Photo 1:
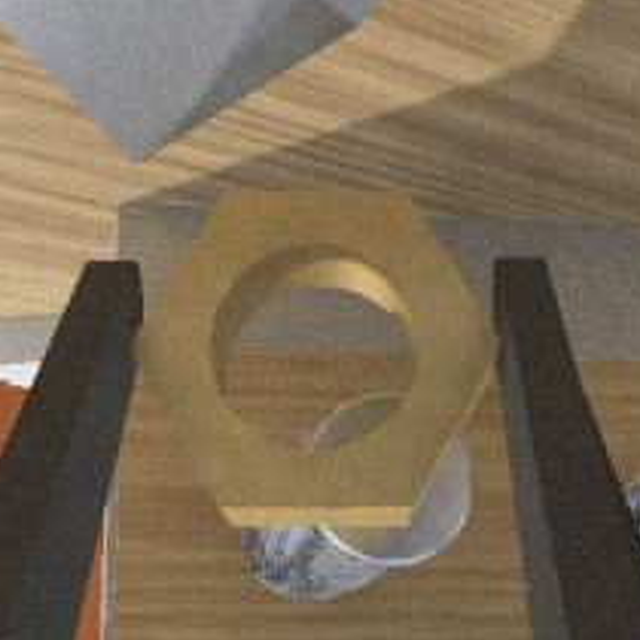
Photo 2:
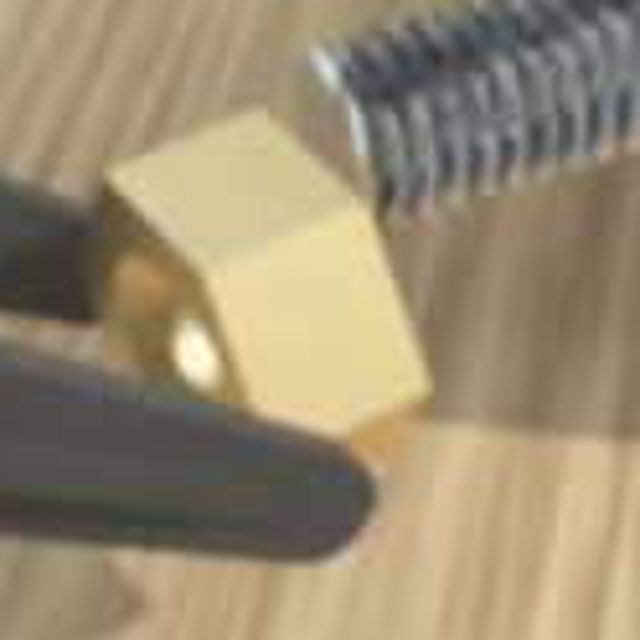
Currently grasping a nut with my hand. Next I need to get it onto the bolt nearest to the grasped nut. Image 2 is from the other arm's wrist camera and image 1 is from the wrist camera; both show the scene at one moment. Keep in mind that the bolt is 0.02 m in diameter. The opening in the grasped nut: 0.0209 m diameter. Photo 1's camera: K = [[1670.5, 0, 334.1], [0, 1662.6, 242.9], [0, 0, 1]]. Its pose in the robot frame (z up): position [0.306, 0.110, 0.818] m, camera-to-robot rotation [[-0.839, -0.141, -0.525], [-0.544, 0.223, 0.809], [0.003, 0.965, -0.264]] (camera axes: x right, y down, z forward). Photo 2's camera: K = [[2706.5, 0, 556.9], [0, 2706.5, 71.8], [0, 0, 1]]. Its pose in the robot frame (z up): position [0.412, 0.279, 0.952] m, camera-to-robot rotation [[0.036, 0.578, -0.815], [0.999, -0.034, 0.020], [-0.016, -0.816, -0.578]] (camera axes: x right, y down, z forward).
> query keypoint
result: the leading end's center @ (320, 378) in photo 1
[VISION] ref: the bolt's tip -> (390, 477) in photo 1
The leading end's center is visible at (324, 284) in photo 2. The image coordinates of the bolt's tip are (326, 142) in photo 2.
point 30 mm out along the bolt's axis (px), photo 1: (451, 436)
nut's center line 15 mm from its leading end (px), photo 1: (315, 349)
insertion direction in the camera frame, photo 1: [-0.16, 0.26, 0.95]
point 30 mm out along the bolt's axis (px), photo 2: (27, 230)
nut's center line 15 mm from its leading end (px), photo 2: (190, 348)
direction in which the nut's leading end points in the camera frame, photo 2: [0.80, -0.36, 0.47]
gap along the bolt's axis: 4.2 mm
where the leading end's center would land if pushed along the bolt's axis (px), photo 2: (365, 272)
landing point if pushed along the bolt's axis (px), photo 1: (315, 385)

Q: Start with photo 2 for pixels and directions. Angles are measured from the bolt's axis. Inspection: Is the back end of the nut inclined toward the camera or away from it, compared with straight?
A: The back end is inclined 8° toward the camera.

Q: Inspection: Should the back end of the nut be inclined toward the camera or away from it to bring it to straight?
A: The back end should be inclined 8° away from the camera.

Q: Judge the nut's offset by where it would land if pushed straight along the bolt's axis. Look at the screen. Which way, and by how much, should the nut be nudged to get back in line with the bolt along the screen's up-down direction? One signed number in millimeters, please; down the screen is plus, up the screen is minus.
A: -13.1 mm

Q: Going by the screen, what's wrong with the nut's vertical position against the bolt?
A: It's low

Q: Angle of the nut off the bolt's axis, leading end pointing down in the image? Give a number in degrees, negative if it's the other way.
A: -7

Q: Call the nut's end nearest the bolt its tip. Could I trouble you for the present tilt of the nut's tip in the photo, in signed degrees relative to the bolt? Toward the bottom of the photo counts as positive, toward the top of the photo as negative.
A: -7°

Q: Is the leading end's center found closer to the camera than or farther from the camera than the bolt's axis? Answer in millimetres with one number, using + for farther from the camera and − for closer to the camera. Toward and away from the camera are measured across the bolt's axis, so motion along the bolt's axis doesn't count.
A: -0.1
